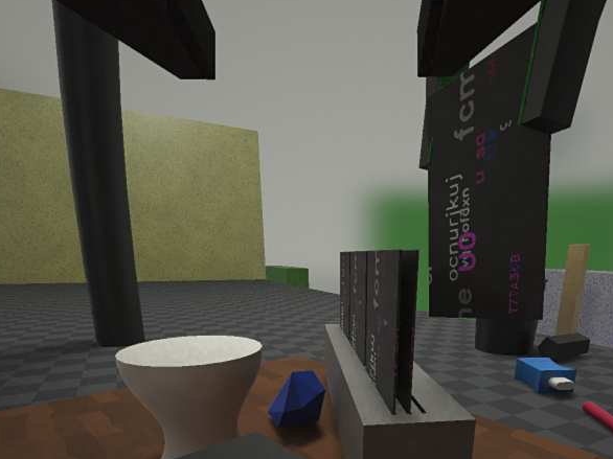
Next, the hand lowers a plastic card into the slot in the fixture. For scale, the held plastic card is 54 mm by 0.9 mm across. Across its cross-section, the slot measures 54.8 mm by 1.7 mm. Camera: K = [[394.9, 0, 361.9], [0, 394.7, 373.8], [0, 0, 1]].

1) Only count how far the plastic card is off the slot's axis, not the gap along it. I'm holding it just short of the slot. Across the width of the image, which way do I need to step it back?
To the left.

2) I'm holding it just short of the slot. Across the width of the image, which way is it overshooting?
To the right.

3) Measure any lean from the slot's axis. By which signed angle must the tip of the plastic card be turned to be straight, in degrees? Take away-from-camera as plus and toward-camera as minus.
+5°

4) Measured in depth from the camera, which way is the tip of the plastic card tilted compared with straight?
Toward the camera

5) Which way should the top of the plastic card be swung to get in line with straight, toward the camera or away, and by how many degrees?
Toward the camera, 5°

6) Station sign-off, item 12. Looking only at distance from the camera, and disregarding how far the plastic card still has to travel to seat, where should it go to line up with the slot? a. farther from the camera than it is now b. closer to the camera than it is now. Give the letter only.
b

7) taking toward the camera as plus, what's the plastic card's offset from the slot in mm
-5.5 mm

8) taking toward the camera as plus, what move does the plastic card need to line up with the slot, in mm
+5.5 mm

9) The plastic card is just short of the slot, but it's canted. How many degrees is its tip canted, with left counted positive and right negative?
-4°

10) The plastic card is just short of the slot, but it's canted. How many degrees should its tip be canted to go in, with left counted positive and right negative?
+4°

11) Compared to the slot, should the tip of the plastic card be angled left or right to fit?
Left.
